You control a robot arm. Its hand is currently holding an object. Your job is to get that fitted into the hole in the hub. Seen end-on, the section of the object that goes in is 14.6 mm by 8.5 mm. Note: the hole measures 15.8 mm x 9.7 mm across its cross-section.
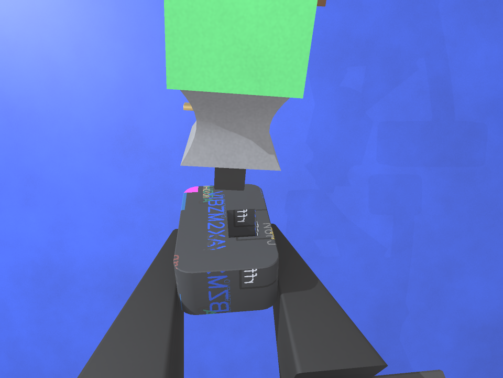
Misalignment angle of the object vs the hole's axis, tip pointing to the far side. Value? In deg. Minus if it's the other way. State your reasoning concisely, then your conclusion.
If it were straight, the object would be seen about 63° from end-on
It's seen about 64° from end-on
Its rear end leans 64 - 63 = 1° to the far side, so its tip points to the near side
So: -1
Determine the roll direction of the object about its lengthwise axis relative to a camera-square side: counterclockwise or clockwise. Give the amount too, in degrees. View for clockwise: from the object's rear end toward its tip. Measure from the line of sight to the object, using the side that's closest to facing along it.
counterclockwise, 1°
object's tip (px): (229, 179)
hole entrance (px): (242, 222)
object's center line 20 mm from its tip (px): (232, 113)
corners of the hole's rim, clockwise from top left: (226, 210), (254, 208), (260, 235), (228, 237)
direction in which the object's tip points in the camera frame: [-0.08, 0.88, 0.47]
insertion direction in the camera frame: [0.00, 0.88, 0.48]
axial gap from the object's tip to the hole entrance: 16.3 mm
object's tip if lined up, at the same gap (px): (242, 177)
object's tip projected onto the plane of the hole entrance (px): (230, 224)
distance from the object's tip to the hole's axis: 4.0 mm
